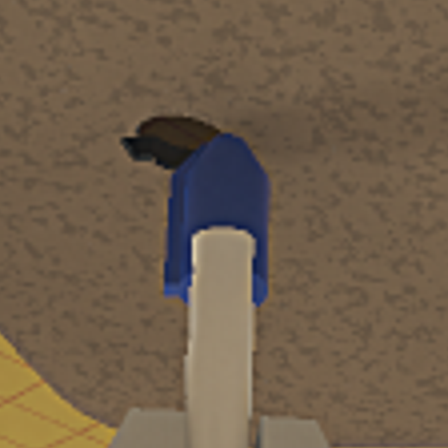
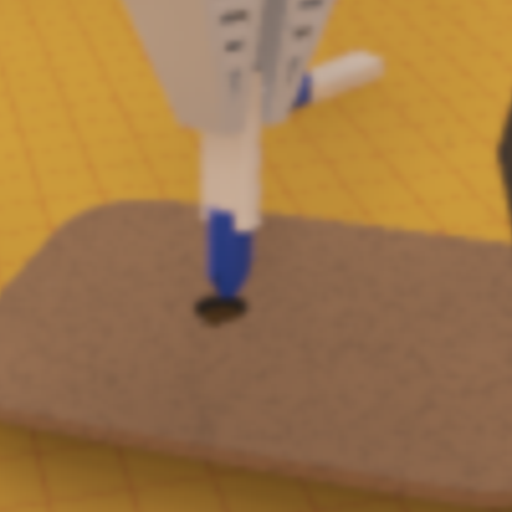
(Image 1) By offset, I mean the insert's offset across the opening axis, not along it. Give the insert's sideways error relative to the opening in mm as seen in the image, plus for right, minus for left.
+4 mm
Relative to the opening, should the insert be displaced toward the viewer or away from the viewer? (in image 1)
Away from the viewer
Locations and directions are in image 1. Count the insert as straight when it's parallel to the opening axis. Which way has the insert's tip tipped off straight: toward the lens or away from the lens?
Away from the lens, by 5°.
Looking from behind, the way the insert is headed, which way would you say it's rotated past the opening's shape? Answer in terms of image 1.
Clockwise.
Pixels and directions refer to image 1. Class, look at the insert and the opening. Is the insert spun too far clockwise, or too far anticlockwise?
clockwise
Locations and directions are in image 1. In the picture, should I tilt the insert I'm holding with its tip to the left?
No
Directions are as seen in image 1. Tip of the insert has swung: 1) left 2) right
1
